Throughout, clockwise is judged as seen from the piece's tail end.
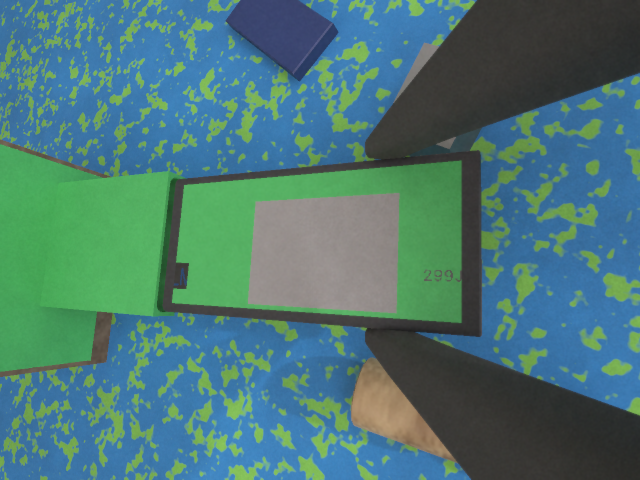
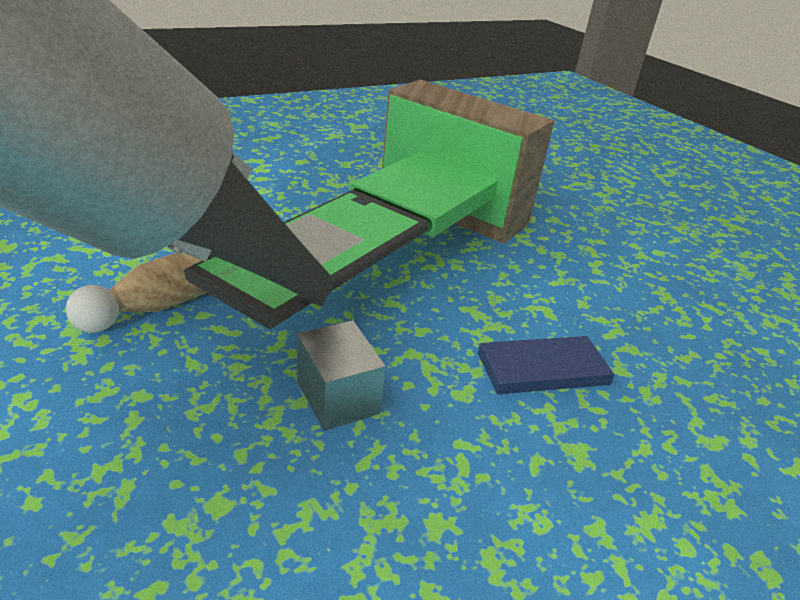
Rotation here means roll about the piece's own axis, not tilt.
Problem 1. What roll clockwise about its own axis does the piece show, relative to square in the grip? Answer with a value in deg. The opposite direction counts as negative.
9

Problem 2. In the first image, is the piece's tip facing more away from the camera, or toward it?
away

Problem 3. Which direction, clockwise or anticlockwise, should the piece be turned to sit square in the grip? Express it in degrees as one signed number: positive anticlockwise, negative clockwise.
9
